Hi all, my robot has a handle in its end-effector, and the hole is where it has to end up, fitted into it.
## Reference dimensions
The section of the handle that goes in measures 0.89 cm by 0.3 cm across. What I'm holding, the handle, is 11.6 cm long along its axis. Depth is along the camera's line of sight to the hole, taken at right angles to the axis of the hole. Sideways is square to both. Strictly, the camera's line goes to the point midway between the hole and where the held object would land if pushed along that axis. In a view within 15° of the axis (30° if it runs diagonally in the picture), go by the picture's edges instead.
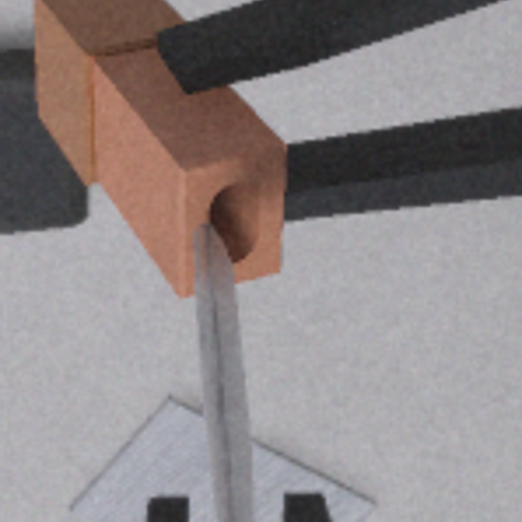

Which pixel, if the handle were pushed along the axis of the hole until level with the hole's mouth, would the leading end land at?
[206, 230]
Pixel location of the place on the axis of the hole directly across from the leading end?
[238, 229]
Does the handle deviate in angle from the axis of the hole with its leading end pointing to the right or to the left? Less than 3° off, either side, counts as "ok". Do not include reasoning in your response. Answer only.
right
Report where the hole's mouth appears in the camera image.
[234, 224]
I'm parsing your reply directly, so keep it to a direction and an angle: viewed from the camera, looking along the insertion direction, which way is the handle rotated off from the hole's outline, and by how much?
counterclockwise 29°
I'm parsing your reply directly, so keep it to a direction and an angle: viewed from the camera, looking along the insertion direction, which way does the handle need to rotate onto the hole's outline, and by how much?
clockwise 29°
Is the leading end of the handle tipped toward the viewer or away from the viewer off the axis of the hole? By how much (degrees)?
13° away
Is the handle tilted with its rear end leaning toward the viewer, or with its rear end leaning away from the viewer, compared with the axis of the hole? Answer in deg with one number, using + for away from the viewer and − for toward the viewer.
-13
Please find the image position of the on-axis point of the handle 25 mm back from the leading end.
[220, 346]
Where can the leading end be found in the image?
[211, 236]
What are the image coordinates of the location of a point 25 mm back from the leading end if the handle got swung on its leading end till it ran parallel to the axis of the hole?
[291, 339]
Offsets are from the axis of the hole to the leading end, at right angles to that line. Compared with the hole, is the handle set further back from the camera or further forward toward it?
Further forward
